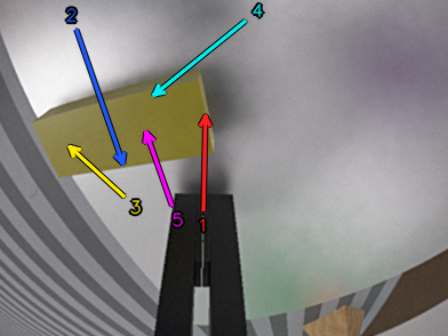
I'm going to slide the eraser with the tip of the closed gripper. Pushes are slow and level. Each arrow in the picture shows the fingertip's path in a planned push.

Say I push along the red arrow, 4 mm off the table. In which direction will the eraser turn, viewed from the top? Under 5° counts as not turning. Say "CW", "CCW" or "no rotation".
CCW
